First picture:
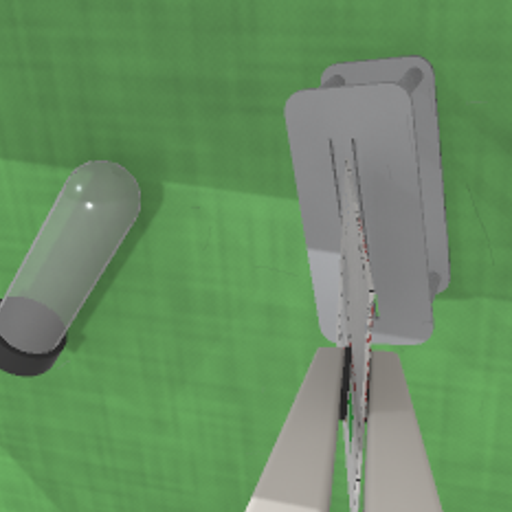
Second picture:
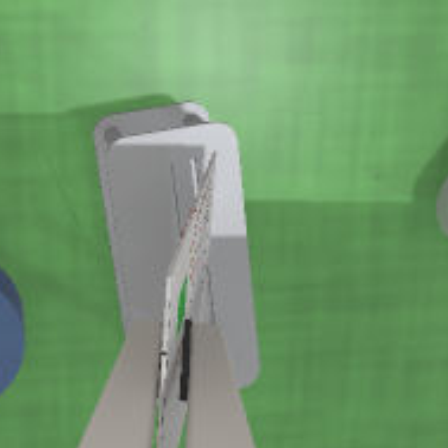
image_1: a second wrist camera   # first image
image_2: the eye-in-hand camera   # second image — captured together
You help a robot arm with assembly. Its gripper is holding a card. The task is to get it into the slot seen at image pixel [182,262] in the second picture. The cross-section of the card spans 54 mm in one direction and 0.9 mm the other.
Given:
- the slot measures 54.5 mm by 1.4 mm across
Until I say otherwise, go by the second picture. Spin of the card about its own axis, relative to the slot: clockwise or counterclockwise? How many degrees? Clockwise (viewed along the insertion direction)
clockwise, 10 degrees
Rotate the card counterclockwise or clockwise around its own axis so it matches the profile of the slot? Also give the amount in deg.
counterclockwise, 10 degrees
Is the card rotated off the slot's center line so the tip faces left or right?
right
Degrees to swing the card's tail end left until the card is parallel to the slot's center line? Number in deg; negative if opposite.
-17
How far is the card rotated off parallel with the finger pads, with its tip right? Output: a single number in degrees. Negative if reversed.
6
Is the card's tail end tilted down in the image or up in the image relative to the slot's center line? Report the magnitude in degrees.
down, 2 degrees
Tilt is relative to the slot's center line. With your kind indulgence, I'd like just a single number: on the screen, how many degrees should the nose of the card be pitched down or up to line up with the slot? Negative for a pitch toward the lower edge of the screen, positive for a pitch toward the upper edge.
-2°
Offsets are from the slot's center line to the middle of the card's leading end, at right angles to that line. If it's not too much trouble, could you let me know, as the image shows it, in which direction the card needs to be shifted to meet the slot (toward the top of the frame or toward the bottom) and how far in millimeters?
Toward the bottom of the frame, 4.1 mm
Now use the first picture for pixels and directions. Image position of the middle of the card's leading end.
(342, 251)
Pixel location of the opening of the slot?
(366, 233)
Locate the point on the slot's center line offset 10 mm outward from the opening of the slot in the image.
(357, 247)
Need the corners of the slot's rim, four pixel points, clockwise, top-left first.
(351, 141), (356, 141), (379, 316), (374, 316)
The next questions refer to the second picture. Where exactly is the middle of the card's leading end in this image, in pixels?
(207, 252)
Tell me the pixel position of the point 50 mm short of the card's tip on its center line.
(184, 332)
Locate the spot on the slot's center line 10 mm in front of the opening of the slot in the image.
(189, 274)
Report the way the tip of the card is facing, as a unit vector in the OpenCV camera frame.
[0.16, -0.38, 0.91]
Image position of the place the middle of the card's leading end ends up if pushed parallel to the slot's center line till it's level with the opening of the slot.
(203, 246)
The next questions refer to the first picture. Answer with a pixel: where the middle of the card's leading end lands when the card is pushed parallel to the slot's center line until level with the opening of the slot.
(346, 245)
